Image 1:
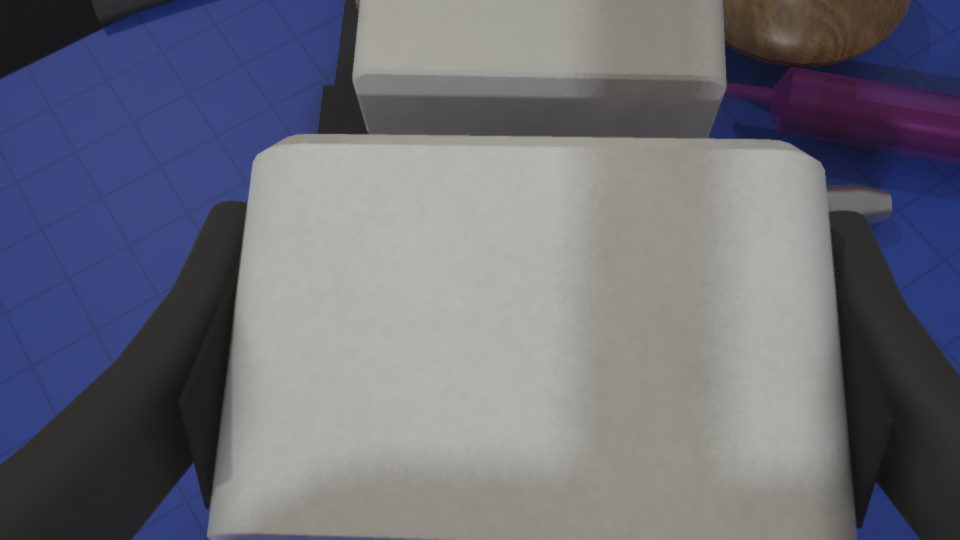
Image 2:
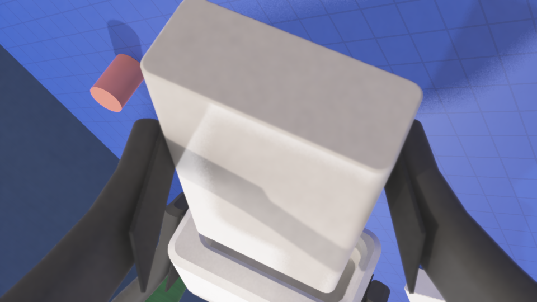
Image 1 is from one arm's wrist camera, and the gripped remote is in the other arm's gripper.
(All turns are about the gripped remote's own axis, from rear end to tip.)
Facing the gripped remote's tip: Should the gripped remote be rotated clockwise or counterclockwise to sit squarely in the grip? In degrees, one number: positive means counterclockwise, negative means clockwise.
-25
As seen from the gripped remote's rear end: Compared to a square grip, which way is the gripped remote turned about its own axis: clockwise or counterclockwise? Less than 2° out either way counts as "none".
Clockwise
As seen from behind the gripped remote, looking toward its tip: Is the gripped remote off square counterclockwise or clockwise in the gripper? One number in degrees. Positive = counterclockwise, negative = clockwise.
-25
